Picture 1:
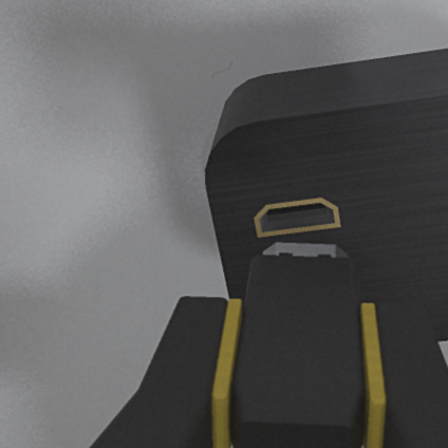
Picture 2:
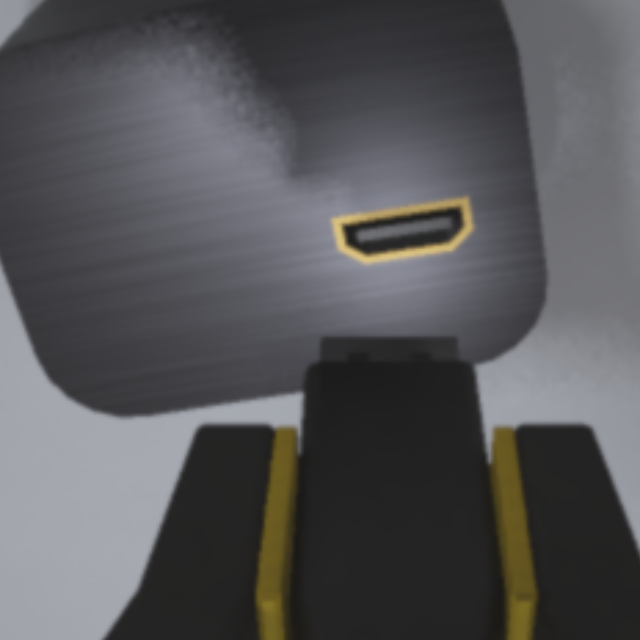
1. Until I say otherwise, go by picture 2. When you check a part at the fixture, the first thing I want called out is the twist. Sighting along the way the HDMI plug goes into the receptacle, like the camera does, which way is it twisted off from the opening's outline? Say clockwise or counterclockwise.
clockwise
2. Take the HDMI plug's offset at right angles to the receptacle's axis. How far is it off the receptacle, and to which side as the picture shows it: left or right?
1.9 mm to the left
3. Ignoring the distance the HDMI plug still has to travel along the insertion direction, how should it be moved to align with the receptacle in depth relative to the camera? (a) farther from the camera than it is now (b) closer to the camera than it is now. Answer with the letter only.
b
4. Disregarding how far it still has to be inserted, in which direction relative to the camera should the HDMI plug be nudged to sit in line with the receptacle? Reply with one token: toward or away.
toward
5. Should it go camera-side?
Yes.
